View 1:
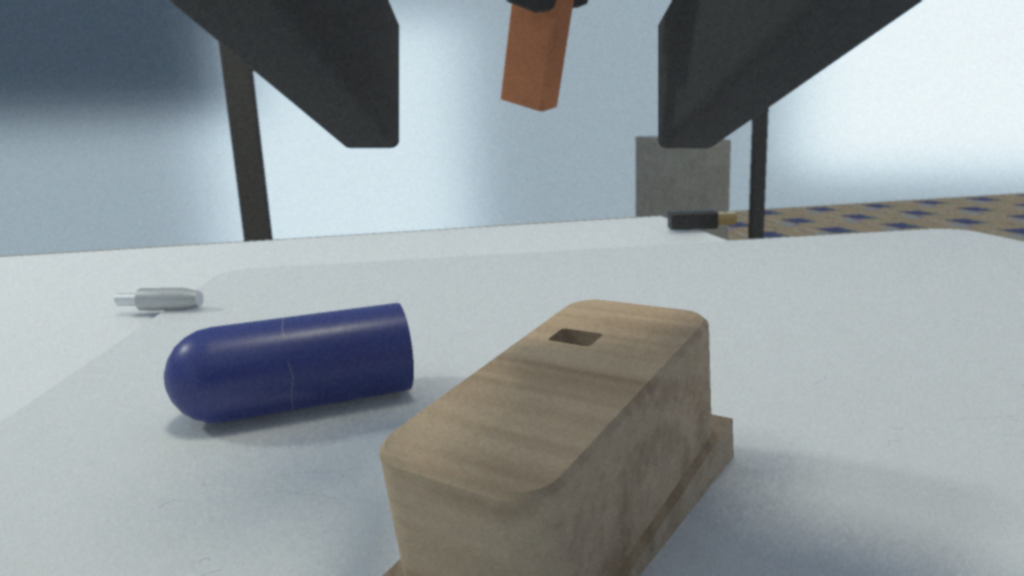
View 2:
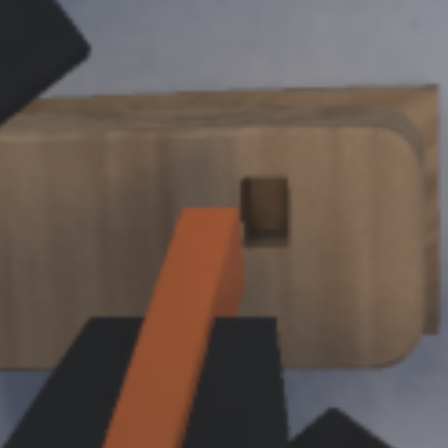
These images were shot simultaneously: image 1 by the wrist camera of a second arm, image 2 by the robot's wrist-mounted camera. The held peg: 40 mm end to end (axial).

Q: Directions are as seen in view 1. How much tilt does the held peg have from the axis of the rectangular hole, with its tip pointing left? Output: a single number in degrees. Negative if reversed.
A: 14
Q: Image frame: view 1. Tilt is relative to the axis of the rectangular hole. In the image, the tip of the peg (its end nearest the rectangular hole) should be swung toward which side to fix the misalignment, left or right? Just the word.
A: right
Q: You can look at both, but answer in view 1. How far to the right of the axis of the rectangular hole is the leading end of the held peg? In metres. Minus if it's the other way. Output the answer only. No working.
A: -0.0042
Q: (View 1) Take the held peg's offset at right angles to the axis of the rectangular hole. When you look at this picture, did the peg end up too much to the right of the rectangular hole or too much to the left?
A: left
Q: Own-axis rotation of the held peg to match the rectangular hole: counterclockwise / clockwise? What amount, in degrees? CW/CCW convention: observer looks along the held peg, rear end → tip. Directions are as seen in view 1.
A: 0 deg
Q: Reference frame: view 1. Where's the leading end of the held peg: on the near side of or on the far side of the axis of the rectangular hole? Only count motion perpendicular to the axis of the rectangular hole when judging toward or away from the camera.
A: Far side
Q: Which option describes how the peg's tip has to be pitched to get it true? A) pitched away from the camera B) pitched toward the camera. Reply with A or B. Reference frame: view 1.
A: B
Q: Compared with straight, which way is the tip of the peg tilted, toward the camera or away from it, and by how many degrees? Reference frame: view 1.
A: Away from the camera, 10°
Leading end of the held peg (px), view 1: (528, 102)
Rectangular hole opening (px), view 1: (575, 337)
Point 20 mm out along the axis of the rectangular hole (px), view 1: (565, 236)
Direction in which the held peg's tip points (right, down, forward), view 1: [-0.12, 0.86, 0.49]
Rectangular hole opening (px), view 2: (265, 212)
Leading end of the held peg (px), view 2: (212, 247)
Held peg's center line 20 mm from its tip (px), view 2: (180, 362)
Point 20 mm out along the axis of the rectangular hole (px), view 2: (246, 245)
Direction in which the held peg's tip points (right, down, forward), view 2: [0.00, -0.54, 0.84]
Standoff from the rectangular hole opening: 0.0439 m
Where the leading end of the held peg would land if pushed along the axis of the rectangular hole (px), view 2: (262, 174)
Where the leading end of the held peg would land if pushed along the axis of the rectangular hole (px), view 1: (553, 334)
